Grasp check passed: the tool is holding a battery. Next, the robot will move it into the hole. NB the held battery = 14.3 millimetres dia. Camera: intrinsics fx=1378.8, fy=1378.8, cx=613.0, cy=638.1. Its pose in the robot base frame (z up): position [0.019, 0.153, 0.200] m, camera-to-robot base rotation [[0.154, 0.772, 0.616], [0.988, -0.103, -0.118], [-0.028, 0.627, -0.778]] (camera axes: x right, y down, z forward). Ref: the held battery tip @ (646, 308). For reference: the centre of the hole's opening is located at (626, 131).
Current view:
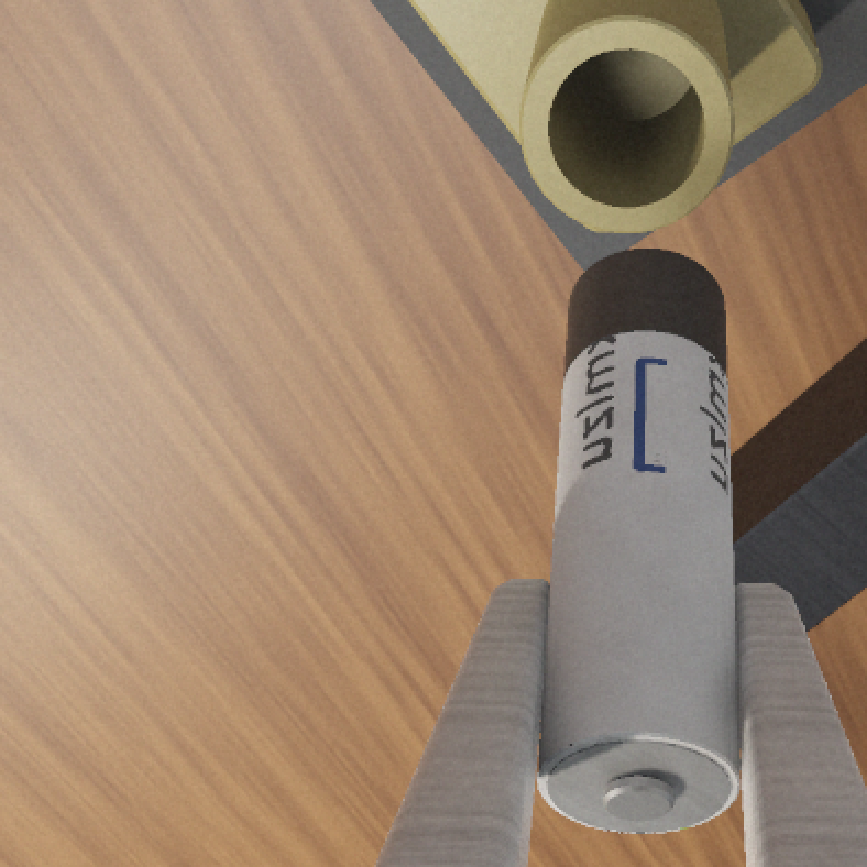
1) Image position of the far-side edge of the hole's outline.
(624, 207)

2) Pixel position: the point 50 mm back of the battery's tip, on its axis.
(638, 790)

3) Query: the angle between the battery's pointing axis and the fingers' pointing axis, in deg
15.7°

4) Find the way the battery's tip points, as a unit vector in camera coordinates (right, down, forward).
[0.03, -0.81, 0.58]

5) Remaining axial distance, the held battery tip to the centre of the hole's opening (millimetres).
27.4 mm

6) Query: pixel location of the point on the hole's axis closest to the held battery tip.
(620, 237)

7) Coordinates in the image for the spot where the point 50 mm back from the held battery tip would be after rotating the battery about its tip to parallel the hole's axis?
(639, 659)

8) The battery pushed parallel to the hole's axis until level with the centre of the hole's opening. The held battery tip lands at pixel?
(649, 195)

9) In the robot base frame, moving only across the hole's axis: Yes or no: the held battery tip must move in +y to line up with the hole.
No

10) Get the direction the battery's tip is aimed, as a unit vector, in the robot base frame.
[-0.27, 0.04, -0.96]

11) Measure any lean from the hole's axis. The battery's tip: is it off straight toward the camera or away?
Toward, by 15.6°.

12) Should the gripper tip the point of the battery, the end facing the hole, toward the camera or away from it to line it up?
Away from it

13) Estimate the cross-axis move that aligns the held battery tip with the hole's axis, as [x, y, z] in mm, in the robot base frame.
[-7.0, -1.4, 0.0]

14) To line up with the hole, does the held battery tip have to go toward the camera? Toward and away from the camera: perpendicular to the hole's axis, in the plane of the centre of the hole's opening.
Yes

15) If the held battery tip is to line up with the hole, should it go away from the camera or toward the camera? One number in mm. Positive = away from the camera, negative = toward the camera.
-6.7
